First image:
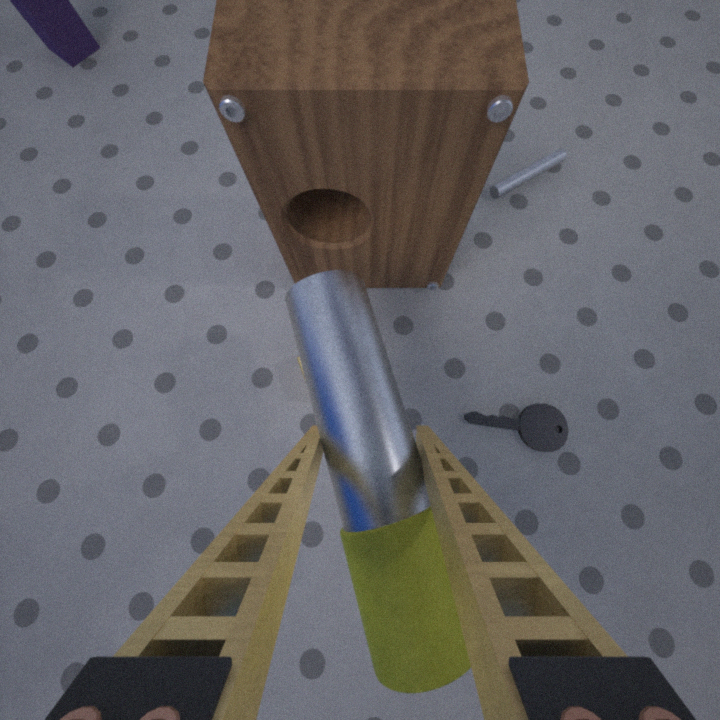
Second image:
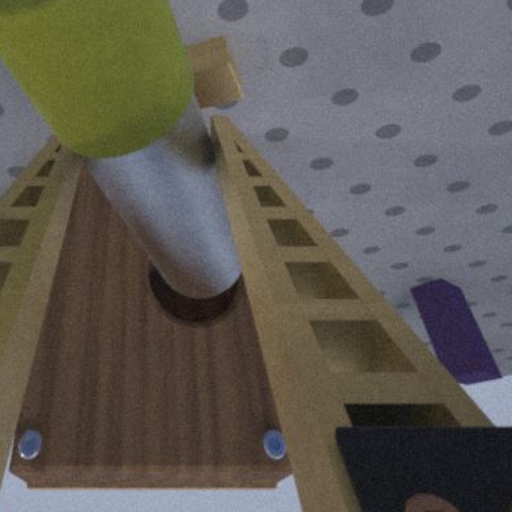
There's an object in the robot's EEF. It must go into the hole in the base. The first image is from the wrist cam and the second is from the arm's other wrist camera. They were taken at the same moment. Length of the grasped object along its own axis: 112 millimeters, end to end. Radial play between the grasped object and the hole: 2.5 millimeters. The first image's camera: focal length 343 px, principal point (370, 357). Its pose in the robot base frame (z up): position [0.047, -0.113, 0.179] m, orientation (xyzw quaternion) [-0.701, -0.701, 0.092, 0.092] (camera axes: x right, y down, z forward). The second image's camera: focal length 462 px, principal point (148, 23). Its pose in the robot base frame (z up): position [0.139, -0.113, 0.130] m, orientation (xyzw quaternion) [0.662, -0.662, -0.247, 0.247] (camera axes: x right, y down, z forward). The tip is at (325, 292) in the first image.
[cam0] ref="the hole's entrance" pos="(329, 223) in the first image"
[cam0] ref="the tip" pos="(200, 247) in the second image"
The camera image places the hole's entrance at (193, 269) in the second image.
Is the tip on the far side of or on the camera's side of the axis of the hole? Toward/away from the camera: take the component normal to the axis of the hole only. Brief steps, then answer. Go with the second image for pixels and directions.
The second image: tip at (200, 247), hole at (193, 269)
The first image: tip at (325, 292), hole at (329, 223)
Let g be the gap along the axis, d the offset away from the second image's camera, and s the offset to the right in the second image
s ≈ 1.1 mm
In the second image it looks 6.3 mm out along the axis: 0.37 g + 0.93 d - 0.01 s = 6.3
In the first image it looks 23.1 mm out along the axis: 0.81 g + 0.59 d - 0.06 s = 23.1
Solving: g = 33.3 mm, d = -6.5 mm
Answer: Camera's side
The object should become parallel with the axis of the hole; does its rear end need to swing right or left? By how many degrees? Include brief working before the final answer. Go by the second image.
Tip at (200, 247)
50 mm back along its center line: (155, 160)
If it were straight, that would be at (215, 155)
The difference has a component of 58.3 px left
At about 4.19 px/mm, that's 58.3 / 4.19 = 13.9 mm
Its rear end leans asin(13.9 / 50) = 16° that way, so its tip points right
Answer: 16° right
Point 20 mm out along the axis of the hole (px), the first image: (327, 268)
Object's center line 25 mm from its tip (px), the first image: (344, 357)
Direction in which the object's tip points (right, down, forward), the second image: [0.29, 0.73, 0.63]
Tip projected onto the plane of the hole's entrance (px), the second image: (193, 288)
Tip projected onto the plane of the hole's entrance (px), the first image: (328, 212)
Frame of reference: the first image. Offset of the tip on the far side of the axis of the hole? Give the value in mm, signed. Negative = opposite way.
-6.6
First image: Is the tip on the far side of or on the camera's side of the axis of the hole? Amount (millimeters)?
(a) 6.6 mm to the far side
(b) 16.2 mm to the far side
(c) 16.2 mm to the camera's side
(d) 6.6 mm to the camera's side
d
